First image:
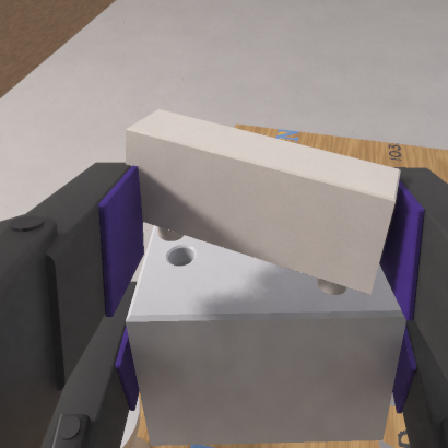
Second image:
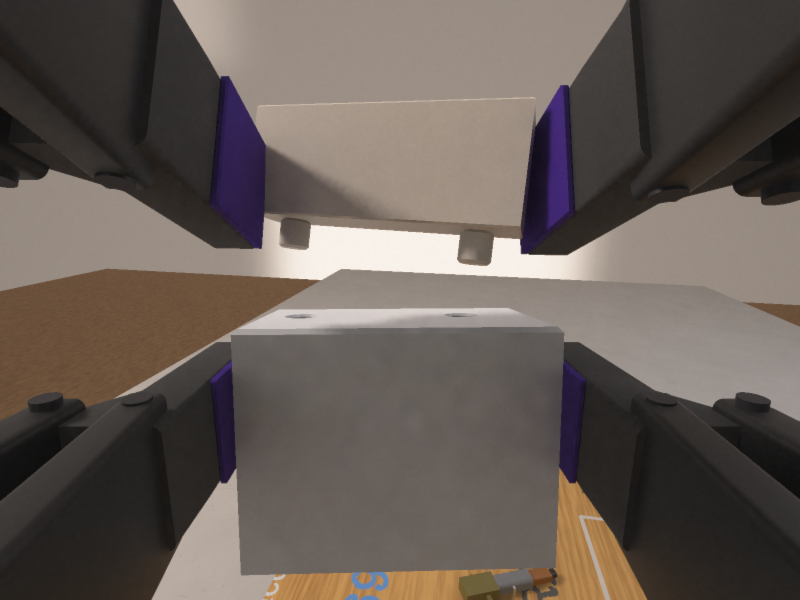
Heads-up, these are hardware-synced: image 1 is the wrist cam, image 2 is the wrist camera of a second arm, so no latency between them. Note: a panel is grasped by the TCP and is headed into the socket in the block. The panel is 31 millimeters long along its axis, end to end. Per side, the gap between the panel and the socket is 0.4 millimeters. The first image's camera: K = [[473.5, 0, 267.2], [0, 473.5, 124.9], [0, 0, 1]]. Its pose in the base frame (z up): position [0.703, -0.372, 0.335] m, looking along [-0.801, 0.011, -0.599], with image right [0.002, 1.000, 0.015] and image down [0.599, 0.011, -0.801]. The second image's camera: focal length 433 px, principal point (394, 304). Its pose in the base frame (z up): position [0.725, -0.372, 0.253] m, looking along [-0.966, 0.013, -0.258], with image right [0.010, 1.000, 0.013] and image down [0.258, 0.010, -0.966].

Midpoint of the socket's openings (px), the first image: (252, 253)
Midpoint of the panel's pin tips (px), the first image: (247, 259)
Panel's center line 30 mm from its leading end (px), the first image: (261, 151)
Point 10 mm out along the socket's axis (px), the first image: (252, 227)
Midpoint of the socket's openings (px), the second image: (382, 315)
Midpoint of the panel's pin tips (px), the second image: (377, 255)
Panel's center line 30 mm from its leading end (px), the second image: (392, 118)
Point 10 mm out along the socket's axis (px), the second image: (381, 278)
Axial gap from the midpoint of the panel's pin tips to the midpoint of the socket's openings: 16 mm
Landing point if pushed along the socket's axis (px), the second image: (377, 326)
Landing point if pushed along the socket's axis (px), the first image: (248, 304)

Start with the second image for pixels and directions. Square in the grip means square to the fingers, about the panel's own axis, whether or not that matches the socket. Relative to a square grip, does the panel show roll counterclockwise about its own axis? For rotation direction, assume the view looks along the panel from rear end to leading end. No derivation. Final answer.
No

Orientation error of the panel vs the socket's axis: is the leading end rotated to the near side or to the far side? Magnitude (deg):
Near side, 4°

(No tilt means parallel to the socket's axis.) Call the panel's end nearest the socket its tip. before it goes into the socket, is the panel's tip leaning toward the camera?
yes

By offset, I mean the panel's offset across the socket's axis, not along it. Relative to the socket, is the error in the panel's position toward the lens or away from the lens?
Toward the lens

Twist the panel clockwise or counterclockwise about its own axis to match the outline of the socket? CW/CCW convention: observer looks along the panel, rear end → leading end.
Counterclockwise

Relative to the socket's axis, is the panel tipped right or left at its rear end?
Right

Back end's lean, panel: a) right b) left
a

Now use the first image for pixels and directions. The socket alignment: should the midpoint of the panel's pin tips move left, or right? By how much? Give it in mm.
Right, 1 mm

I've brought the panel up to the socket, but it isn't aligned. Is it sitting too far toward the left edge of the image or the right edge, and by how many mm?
The left edge, 1 mm

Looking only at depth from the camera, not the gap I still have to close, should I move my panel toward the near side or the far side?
Toward the far side.

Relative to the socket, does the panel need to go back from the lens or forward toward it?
Back from the lens, 19 mm.
